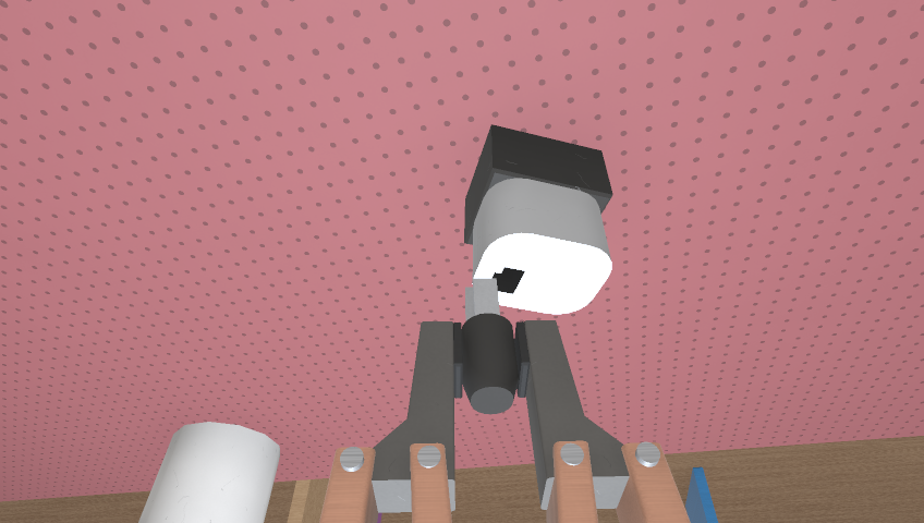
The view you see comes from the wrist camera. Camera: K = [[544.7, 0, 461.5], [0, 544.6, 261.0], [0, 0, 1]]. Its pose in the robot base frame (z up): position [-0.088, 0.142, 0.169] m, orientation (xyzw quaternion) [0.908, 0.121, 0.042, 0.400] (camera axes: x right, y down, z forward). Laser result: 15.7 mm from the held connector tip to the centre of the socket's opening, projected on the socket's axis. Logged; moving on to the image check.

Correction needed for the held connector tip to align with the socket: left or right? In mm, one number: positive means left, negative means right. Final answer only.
-8
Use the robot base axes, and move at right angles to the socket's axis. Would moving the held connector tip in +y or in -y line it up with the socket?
-y
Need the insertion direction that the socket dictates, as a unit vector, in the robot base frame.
[0.00, 0.00, -1.00]
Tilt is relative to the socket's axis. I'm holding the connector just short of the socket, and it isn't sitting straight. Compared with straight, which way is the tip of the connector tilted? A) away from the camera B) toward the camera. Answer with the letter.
A
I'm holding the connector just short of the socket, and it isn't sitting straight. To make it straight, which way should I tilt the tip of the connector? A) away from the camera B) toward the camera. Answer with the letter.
B
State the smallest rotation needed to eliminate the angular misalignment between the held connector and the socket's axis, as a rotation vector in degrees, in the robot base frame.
[7, 0, 0]
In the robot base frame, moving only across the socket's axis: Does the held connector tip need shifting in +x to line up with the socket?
Yes
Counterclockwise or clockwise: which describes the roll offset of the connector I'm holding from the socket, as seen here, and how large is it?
Counterclockwise, 14°.
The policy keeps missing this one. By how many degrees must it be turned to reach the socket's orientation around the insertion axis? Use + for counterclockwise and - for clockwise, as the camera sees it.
-14°
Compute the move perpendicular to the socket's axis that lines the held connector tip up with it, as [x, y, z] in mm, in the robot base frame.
[11.6, -10.3, 0.0]
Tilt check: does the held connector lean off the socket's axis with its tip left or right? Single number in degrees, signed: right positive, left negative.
-3
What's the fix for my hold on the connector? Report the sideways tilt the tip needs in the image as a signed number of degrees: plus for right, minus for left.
3°
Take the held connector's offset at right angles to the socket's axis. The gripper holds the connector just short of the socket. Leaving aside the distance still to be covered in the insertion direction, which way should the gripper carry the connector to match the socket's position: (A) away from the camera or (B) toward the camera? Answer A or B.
A
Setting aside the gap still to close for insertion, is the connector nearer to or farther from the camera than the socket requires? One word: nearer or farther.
nearer
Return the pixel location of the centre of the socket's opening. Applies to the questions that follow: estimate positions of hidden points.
(508, 280)
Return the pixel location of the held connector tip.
(484, 292)
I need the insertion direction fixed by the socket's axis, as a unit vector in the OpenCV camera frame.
[0.02, -0.74, 0.68]
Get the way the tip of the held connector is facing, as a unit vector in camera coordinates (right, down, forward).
[-0.02, -0.65, 0.76]
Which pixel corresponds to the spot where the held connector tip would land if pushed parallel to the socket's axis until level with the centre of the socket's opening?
(483, 253)
